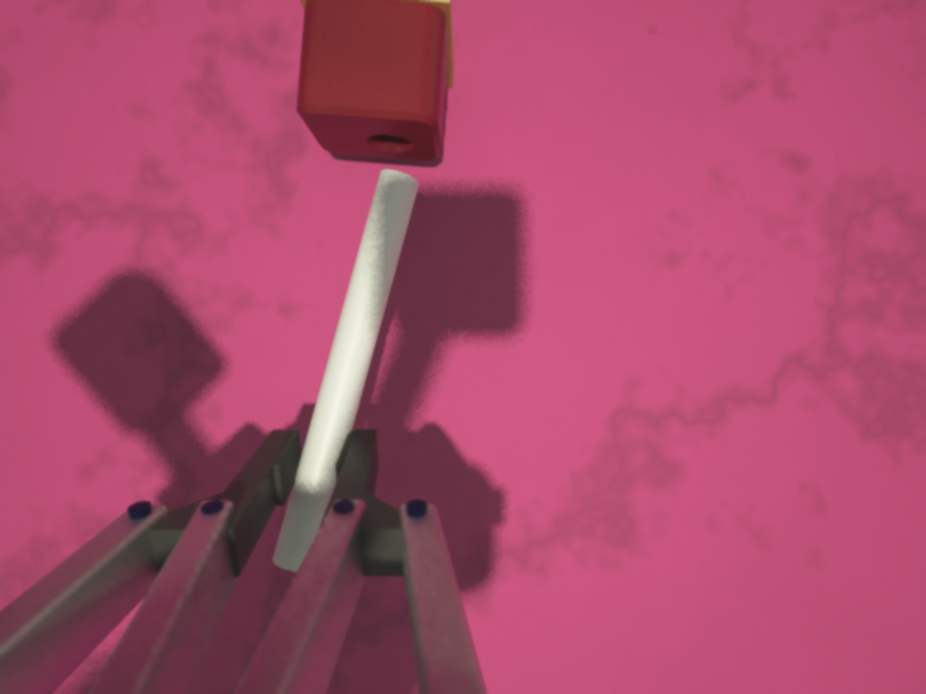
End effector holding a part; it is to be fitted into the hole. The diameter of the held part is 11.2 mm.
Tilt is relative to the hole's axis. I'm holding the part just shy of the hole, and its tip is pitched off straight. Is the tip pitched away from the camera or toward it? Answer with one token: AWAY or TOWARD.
AWAY
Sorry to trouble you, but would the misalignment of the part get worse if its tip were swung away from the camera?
Yes
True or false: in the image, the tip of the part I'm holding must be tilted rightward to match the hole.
False
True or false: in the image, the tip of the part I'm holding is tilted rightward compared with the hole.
True
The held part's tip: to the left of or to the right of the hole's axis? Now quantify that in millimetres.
3.5 mm right
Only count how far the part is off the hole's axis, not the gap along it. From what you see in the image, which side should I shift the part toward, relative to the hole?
The left
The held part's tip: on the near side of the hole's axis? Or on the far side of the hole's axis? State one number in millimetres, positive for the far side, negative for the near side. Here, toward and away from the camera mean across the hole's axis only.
-7.6
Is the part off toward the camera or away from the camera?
toward the camera
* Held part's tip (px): (399, 178)
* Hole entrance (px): (390, 143)
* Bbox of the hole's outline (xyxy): [370, 136, 409, 150]
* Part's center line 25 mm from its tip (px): (376, 262)
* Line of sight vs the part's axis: 72°
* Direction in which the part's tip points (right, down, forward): [0.25, -0.96, 0.08]
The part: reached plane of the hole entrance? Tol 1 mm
No
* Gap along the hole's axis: 12.1 mm
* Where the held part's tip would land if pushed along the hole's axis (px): (403, 136)
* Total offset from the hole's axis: 8.4 mm
